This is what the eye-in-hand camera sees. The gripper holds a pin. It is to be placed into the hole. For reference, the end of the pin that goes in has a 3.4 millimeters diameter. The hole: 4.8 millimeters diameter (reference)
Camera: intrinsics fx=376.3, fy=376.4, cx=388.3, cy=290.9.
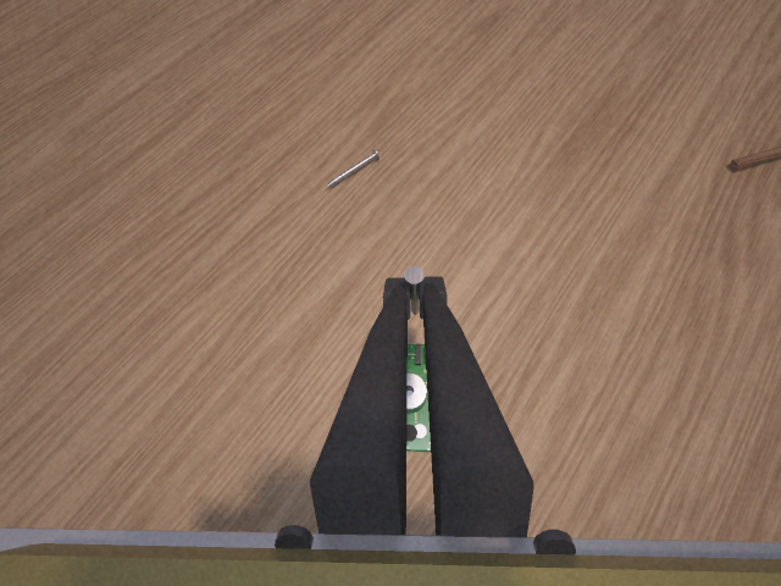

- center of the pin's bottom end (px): [415, 314]
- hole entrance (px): [408, 390]
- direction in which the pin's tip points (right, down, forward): [0.07, 0.41, 0.91]
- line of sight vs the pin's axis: 21 degrees
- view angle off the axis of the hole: 10 degrees
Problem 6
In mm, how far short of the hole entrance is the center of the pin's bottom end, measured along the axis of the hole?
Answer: Hard to tell when looking along the axis: about 7 to 27 mm. A side view would help.
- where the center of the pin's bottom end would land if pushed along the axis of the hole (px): [415, 323]
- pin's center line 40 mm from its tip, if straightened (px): [414, 276]
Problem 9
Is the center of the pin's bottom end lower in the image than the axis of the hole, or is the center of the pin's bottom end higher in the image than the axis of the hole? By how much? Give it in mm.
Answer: higher, 32.6 mm
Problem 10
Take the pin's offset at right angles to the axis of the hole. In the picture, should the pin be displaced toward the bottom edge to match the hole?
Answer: Yes
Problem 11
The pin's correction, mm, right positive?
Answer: -4.0 mm
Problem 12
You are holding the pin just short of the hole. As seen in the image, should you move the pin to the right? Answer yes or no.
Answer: No
